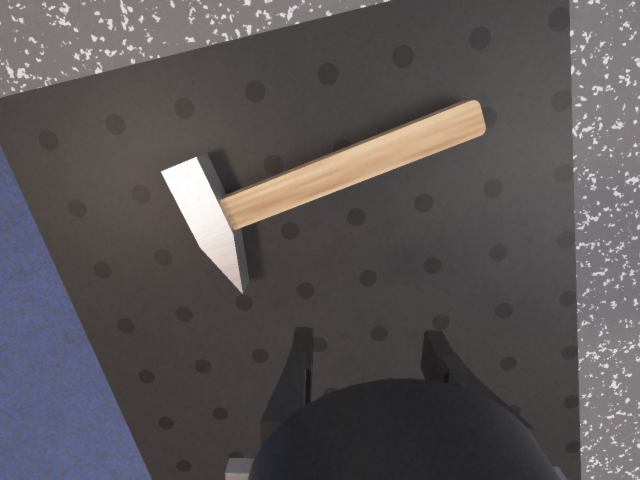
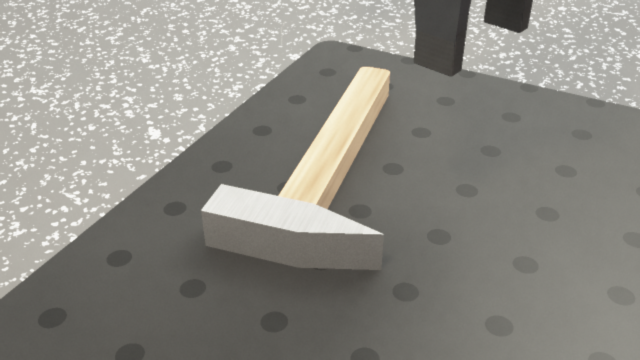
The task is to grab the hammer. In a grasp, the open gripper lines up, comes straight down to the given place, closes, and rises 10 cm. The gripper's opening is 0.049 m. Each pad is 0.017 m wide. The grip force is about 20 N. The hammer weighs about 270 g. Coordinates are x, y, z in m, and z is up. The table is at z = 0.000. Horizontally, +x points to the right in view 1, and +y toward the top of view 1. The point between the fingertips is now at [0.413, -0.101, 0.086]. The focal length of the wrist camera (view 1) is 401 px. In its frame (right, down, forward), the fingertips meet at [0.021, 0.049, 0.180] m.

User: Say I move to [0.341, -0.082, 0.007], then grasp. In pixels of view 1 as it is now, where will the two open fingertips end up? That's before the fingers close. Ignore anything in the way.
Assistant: [201, 249] and [280, 251]

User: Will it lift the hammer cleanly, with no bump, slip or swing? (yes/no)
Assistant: yes

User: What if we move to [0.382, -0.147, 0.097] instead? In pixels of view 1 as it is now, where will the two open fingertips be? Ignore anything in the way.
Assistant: [245, 446] and [351, 449]

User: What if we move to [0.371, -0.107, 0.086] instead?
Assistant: [222, 358] and [329, 361]
